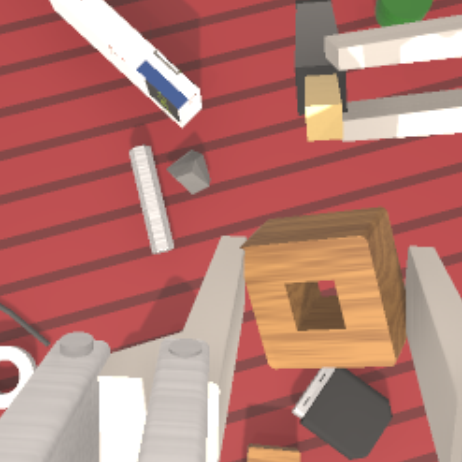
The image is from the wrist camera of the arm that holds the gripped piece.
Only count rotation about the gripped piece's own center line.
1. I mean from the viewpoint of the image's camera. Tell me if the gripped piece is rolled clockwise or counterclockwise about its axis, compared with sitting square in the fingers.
Counterclockwise
